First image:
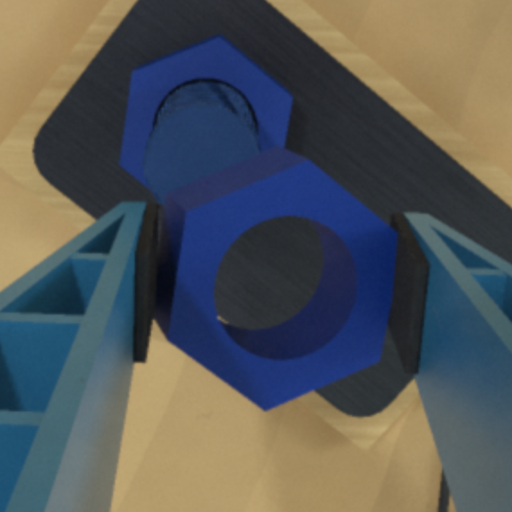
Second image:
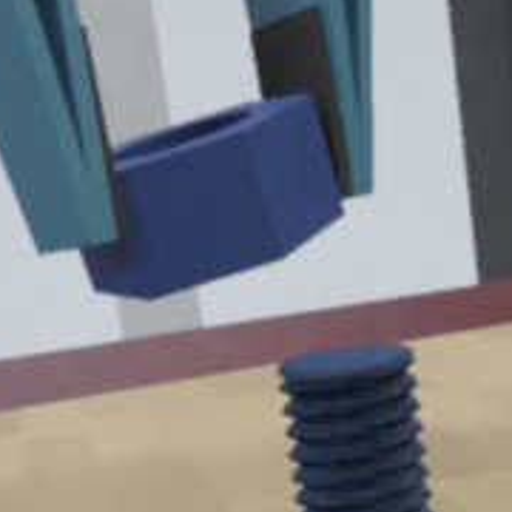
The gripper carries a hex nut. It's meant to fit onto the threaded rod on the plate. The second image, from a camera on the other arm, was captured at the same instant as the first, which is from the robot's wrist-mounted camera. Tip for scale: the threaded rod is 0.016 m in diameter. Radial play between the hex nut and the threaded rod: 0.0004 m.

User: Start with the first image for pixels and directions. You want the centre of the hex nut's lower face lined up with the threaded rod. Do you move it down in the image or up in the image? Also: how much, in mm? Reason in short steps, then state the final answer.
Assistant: Leading end at (258, 263), threaded rod at (201, 163)
Gap along the axis ≈ 12.6 mm
Pushed straight on, it lands at (255, 243)
Its miss has a component of 79.8 px down in the image
Scale that way ≈ 7.44 px/mm
Offset = 79.8 / 7.44 = 10.7 mm
=> up, 10.7 mm

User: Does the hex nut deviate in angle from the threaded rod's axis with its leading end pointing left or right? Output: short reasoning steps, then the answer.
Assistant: Leading end at (258, 263)
10 mm back along its center line: (278, 282)
If it were straight, that would be at (260, 283)
The difference has a component of 17.9 px right
At about 8.59 px/mm, that's 17.9 / 8.59 = 2.1 mm
Its tail end leans asin(2.1 / 10) = 12° that way, so its leading end points left
=> left
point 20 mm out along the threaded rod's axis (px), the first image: (199, 187)
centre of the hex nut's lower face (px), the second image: (219, 255)
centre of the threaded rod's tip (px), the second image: (344, 356)
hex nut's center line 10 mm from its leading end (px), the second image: (190, 168)
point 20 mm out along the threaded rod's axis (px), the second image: (319, 172)
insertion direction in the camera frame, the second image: [0.14, 0.96, 0.25]
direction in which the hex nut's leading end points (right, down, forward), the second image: [0.29, 0.88, 0.37]
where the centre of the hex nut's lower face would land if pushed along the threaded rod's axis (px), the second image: (236, 366)
